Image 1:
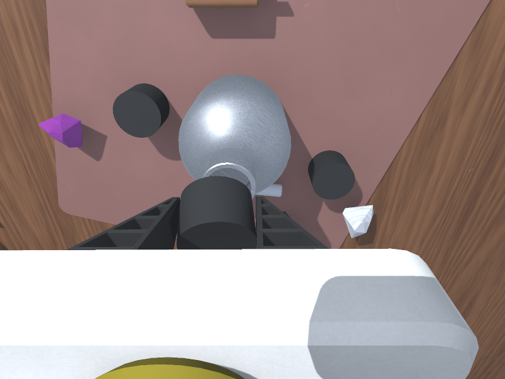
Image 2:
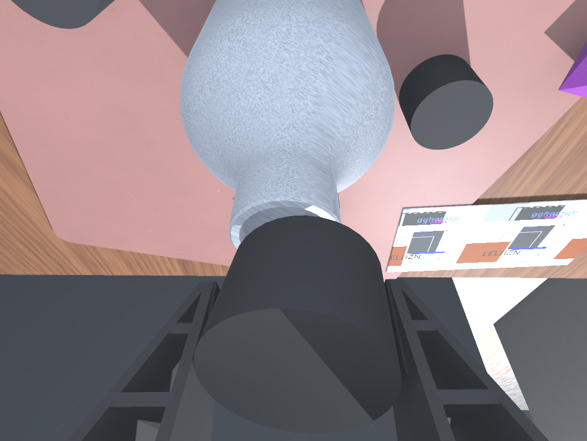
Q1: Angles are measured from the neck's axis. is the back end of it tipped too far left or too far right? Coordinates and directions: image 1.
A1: right
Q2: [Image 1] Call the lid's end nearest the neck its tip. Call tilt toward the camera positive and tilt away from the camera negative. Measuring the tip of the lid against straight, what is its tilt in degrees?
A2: +15°
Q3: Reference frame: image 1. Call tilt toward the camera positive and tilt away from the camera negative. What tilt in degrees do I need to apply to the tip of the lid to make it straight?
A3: -15°
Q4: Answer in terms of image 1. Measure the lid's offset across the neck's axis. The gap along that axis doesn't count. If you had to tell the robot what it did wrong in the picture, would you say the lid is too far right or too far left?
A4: I'd say it's too far left.
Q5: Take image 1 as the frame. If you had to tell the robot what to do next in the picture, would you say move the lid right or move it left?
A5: I'd say move it right.
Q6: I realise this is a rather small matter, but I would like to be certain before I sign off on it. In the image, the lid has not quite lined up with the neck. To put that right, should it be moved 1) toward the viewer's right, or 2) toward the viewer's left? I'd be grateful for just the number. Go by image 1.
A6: 1
